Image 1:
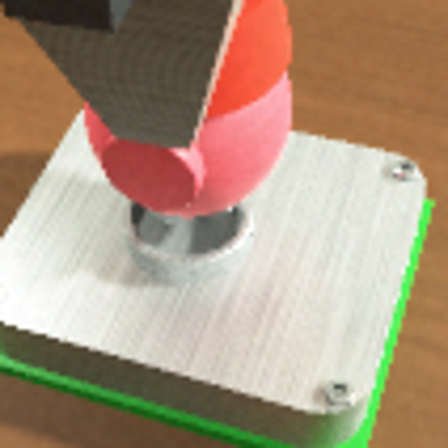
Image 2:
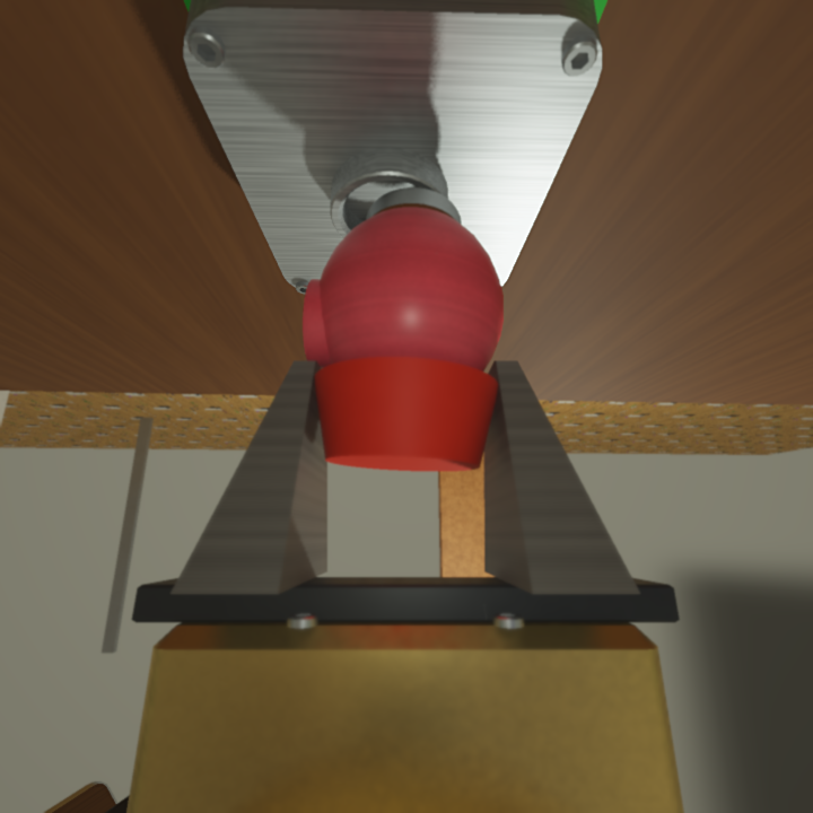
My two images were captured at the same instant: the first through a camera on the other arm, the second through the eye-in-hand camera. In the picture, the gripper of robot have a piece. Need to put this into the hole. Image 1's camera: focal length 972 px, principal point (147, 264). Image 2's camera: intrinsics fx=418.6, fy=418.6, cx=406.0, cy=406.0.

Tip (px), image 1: (189, 188)
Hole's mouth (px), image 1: (187, 212)
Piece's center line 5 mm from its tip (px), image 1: (188, 173)
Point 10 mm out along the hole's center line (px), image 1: (185, 180)
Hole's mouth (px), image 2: (389, 220)
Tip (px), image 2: (414, 220)
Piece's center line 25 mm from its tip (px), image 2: (409, 318)
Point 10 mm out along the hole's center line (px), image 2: (389, 256)
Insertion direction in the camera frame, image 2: [0.00, -0.97, 0.26]
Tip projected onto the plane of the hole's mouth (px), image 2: (414, 215)
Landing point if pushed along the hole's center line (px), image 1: (189, 192)
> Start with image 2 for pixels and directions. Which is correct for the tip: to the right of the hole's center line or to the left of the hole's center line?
Right
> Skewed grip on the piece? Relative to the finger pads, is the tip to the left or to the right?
Right
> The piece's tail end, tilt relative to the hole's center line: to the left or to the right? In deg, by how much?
3° left
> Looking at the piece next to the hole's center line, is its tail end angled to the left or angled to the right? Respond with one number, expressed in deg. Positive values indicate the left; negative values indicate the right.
+3
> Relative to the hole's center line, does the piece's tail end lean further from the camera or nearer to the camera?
Further
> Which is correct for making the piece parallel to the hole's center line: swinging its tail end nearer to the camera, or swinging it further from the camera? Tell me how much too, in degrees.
2° nearer
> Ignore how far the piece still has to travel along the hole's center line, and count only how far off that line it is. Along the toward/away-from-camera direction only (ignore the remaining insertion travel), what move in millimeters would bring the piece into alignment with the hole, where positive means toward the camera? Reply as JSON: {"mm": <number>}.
{"mm": -2}
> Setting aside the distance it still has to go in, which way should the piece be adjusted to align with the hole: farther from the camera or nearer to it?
Farther
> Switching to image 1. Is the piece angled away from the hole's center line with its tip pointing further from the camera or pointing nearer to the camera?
Further
